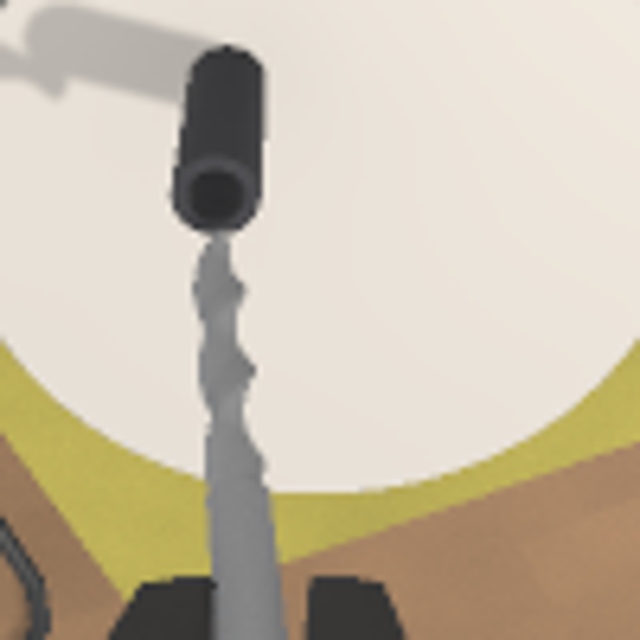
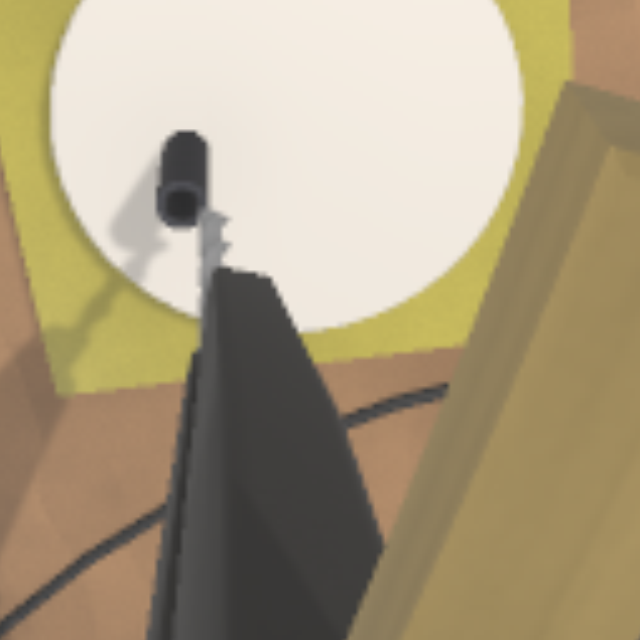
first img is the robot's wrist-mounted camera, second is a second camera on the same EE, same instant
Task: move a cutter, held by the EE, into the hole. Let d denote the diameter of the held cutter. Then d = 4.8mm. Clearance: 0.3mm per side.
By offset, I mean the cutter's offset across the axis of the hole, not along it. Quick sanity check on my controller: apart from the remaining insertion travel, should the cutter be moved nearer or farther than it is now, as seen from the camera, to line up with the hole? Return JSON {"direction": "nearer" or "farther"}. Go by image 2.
{"direction": "nearer"}
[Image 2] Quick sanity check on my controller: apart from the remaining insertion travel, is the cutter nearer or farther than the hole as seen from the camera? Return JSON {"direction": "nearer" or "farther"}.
{"direction": "farther"}
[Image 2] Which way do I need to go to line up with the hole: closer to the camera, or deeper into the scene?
Closer to the camera.
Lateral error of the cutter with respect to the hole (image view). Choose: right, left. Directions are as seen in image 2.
Right
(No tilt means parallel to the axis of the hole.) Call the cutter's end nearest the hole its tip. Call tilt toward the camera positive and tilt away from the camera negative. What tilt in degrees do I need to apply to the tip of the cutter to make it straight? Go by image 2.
+5°
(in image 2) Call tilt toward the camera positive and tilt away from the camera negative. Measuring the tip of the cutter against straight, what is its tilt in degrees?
-5°
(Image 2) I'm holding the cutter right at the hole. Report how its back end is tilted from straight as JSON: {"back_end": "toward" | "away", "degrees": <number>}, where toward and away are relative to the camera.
{"back_end": "toward", "degrees": 5}
